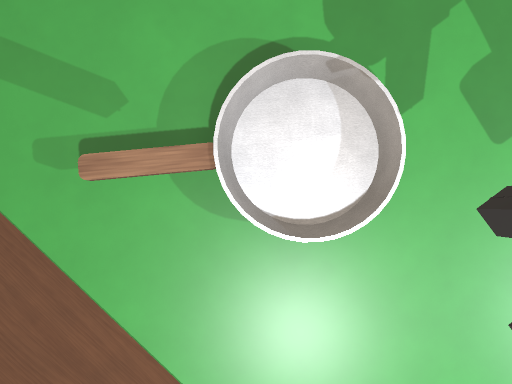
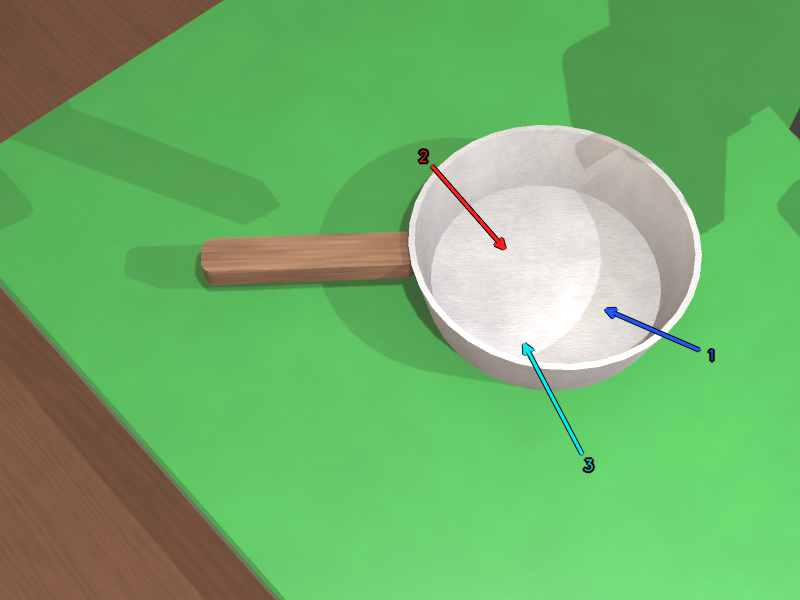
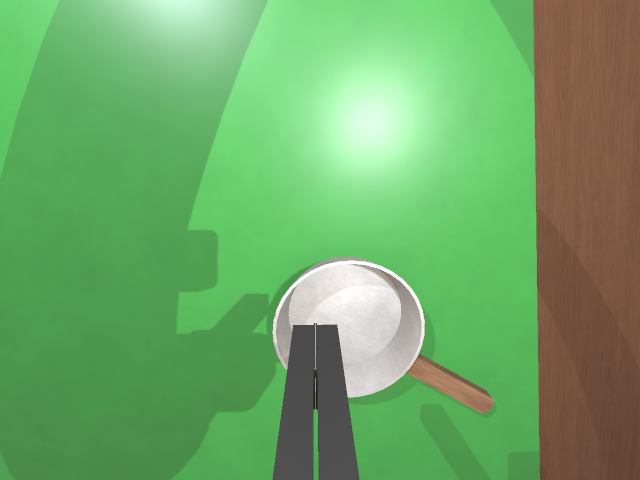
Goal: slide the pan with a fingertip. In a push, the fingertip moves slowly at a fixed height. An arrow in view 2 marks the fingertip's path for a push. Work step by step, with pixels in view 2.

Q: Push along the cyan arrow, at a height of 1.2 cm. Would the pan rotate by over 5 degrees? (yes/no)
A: Center of mass: (534, 268)
Path: (581, 453) to (524, 344)
Looking along the push, its line passes 2.6 cm left of the center of mass.
Pushing on the left turns it clockwise.
Answer: yes
